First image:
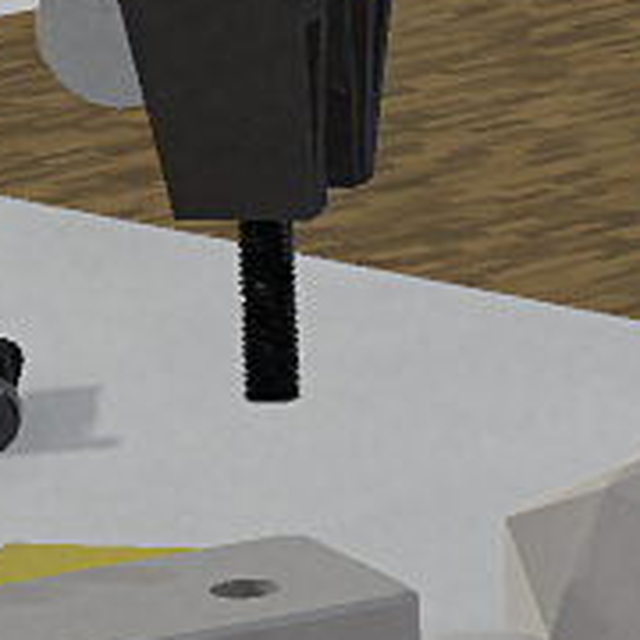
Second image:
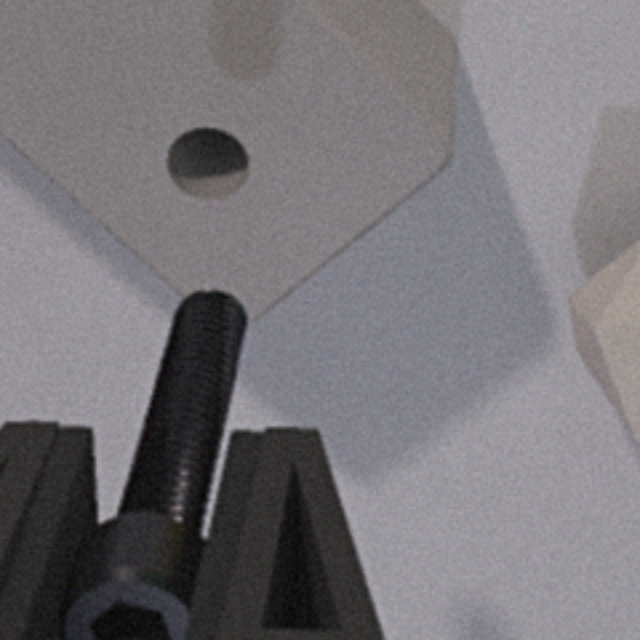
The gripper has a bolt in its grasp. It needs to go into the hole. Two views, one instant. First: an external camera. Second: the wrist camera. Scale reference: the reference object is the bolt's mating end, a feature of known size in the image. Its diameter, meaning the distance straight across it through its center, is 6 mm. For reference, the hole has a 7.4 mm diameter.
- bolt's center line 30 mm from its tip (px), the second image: (141,595)
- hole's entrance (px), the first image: (245,588)
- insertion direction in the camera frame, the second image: [0.01, -0.35, 0.94]
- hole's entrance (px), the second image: (208,164)
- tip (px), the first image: (272,397)
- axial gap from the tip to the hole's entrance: 19.5 mm
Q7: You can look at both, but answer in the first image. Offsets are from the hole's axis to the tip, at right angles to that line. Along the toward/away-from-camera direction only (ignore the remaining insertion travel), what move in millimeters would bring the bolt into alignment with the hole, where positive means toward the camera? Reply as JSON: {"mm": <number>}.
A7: {"mm": 2.0}
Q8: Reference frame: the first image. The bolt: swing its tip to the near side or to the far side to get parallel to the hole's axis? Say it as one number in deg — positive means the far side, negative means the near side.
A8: 0
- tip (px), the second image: (211,318)
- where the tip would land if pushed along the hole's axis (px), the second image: (244,193)
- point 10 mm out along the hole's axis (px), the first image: (240,494)
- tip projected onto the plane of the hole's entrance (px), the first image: (282,581)
